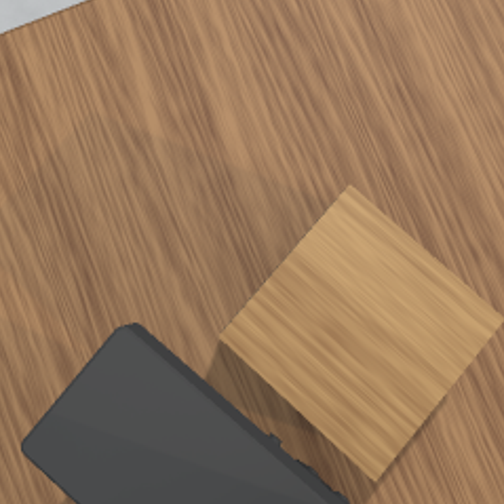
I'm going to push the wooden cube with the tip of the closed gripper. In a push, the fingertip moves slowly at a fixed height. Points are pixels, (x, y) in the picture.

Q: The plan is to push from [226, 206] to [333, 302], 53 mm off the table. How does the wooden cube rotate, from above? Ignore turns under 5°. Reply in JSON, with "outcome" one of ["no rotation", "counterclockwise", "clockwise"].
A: {"outcome": "no rotation"}
